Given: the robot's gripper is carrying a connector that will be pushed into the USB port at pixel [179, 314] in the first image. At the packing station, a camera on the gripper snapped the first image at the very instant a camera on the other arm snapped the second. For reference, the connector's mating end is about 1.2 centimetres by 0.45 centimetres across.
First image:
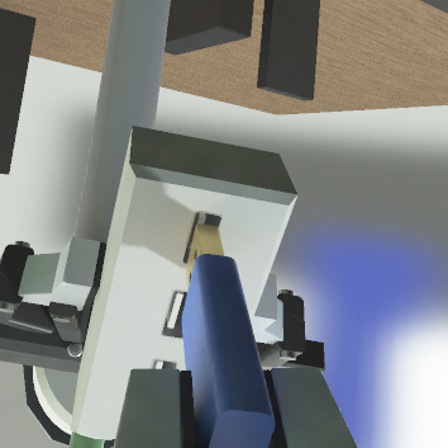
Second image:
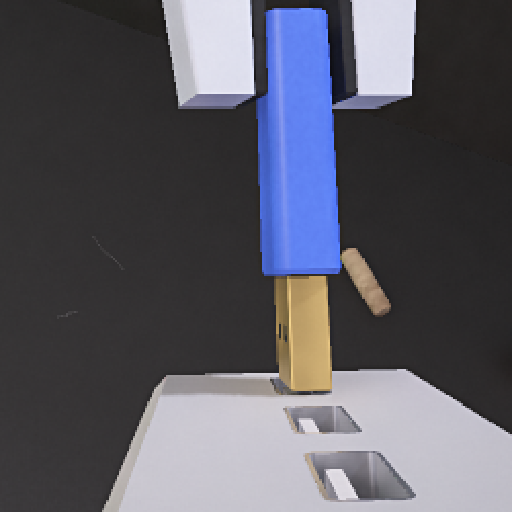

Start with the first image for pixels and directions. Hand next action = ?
Roll the connector 2° clockwise, as seen from its tail end. Shift the connector 5.7 mm to the left and 17.0 mm further from the camera. Then guide it straight in.
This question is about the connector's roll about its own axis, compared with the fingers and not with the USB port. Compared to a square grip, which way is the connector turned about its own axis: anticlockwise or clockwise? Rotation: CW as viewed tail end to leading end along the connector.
clockwise
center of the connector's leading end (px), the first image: (201, 249)
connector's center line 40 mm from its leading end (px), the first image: (232, 442)
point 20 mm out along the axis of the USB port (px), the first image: (184, 400)
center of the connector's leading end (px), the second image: (304, 384)
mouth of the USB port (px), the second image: (319, 419)
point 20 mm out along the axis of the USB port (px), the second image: (308, 200)
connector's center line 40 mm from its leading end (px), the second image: (289, 44)
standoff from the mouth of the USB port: 0.4 mm
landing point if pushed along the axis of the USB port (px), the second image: (304, 388)
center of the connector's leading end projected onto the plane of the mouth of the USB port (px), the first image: (201, 248)
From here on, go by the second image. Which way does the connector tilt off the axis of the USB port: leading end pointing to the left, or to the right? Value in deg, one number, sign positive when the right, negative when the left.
0
